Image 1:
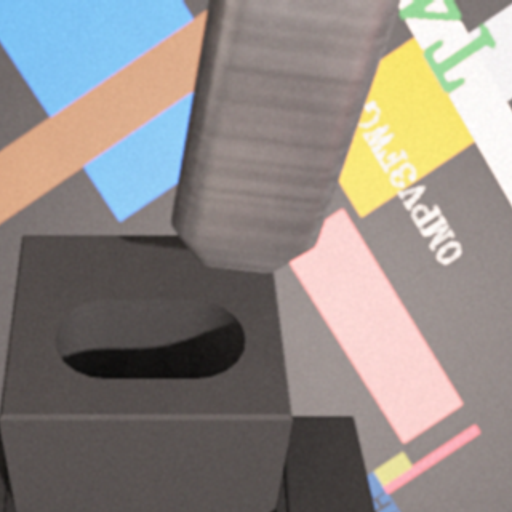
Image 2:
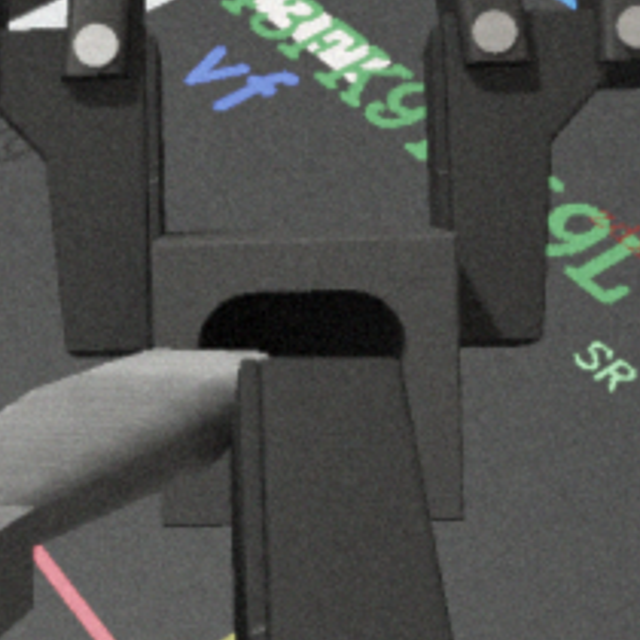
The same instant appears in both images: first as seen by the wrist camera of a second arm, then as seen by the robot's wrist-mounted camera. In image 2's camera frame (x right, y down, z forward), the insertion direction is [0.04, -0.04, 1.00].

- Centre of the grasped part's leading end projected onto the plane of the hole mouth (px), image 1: (230, 328)

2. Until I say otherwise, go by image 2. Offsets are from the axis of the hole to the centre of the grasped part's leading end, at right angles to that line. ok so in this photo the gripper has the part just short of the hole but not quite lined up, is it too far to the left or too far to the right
too far to the left

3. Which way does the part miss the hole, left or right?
left
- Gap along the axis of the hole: 10.2 mm
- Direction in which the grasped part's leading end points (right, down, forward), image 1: [-0.11, 0.61, 0.79]

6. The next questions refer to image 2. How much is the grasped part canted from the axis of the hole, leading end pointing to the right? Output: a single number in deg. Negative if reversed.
6

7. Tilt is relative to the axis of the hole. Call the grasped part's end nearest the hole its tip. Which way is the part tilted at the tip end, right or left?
Right
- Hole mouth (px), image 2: (301, 350)
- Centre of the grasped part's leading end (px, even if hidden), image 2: (210, 379)

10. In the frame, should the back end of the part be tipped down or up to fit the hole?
down

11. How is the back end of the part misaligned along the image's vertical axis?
Tilted up
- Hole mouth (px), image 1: (150, 338)
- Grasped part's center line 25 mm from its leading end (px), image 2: (166, 403)
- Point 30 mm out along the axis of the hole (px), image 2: (311, 386)

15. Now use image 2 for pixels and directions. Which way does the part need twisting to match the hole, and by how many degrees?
Counterclockwise, 3°
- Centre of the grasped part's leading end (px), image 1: (237, 257)

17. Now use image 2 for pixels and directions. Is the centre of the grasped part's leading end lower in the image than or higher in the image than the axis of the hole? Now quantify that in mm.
1.7 mm lower

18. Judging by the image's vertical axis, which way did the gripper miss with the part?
Down
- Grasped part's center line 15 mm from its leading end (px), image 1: (269, 134)
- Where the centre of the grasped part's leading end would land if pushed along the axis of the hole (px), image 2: (212, 367)

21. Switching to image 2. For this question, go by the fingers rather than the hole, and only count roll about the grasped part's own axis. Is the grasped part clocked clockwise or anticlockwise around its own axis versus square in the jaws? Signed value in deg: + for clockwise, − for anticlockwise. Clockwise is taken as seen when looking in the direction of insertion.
0
